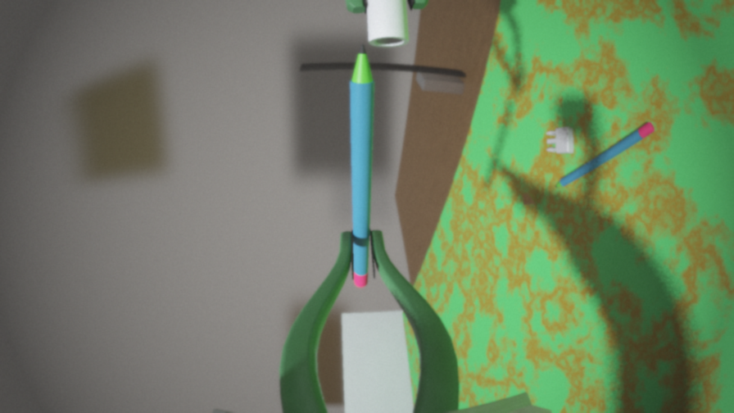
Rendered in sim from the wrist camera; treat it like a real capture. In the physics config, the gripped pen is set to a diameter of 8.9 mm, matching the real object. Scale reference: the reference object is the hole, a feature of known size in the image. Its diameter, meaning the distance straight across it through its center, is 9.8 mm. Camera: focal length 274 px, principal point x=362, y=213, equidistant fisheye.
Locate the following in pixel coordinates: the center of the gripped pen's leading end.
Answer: x=362, y=44

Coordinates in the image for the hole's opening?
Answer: x=388, y=42

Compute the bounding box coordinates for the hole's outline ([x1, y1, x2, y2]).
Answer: [375, 38, 402, 45]

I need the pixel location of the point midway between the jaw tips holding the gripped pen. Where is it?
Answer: x=361, y=233

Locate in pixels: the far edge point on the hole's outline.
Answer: x=388, y=45

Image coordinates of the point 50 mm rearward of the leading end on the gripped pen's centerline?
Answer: x=361, y=162

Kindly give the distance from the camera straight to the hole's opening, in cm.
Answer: 10.5 cm

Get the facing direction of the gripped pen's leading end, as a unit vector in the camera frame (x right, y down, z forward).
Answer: [0.01, -0.74, -0.67]

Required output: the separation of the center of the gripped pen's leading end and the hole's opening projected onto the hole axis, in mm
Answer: 1 mm

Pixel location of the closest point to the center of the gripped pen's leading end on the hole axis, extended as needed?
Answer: x=388, y=45

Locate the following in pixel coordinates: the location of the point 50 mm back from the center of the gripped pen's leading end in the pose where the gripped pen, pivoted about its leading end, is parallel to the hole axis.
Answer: x=368, y=180

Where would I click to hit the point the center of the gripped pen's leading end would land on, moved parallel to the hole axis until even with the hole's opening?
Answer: x=362, y=41

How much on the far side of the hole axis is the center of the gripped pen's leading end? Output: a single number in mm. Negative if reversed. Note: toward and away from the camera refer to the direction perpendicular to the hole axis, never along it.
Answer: -2

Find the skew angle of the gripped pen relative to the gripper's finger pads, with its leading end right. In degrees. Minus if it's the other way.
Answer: +2.3

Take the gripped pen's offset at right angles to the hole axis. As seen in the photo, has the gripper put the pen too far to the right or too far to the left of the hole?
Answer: It has put it too far to the left.

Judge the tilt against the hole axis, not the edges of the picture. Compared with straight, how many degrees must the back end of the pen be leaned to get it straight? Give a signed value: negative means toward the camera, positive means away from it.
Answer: -22.6°

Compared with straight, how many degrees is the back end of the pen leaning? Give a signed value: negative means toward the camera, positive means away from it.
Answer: +22.6°
